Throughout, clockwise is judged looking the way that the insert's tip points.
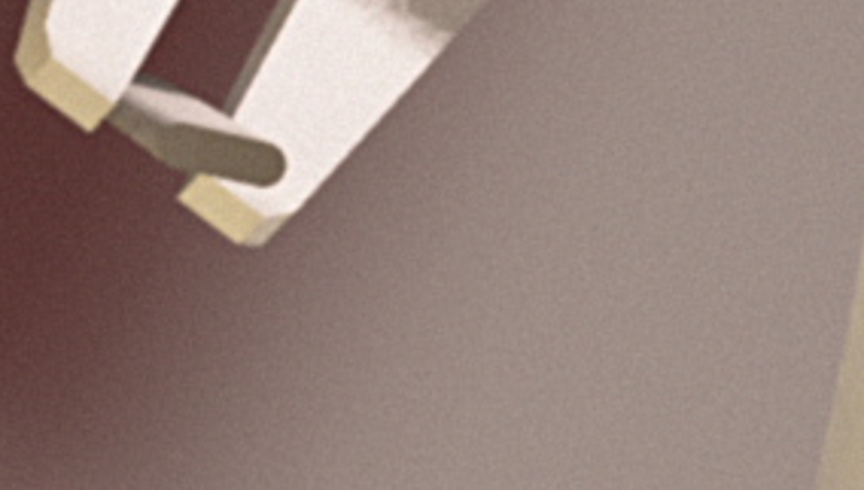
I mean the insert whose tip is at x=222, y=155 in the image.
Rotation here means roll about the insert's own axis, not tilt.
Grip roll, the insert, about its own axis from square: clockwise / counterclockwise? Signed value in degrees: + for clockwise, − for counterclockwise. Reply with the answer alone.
24
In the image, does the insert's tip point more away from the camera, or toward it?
toward
